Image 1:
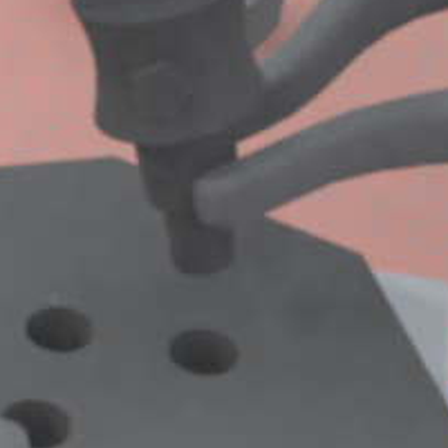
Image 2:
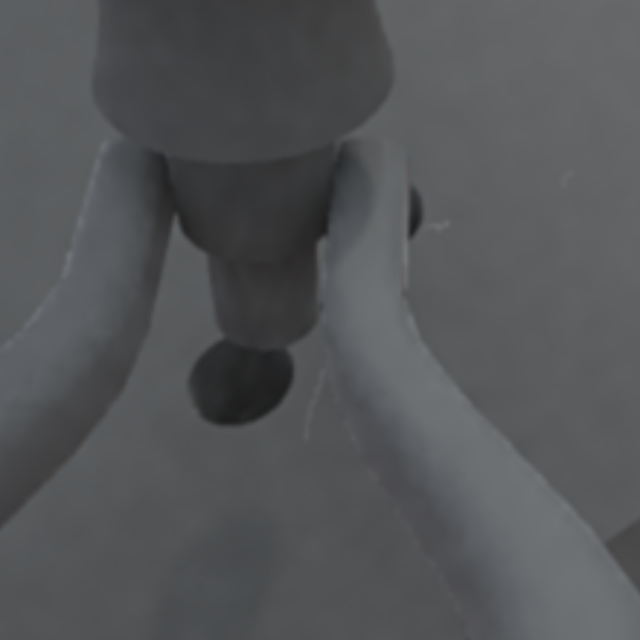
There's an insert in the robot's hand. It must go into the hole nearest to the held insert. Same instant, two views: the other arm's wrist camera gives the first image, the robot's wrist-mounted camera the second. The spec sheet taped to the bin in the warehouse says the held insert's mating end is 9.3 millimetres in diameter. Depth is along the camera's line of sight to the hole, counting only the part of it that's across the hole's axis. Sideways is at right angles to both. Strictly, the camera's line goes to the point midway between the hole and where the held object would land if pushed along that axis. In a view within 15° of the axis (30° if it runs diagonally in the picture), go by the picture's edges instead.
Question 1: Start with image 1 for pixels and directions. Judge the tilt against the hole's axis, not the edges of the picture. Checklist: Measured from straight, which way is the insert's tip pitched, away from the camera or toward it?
The tip is pitched 2° toward the camera.
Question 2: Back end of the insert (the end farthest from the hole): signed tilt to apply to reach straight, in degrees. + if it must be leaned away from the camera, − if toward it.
-2°
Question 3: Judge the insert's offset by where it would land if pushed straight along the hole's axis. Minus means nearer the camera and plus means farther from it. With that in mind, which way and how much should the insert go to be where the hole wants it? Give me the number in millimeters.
-6 mm
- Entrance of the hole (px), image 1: (203,352)
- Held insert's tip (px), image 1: (204,258)
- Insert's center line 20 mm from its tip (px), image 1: (184,137)
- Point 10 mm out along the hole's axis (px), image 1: (214,299)
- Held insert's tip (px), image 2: (268,314)
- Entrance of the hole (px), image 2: (240,378)
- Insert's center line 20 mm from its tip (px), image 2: (250,132)
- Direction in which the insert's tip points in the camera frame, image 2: [-0.03, 0.75, 0.66]
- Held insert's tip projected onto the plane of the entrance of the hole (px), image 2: (305,386)
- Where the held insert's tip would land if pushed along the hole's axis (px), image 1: (192,323)
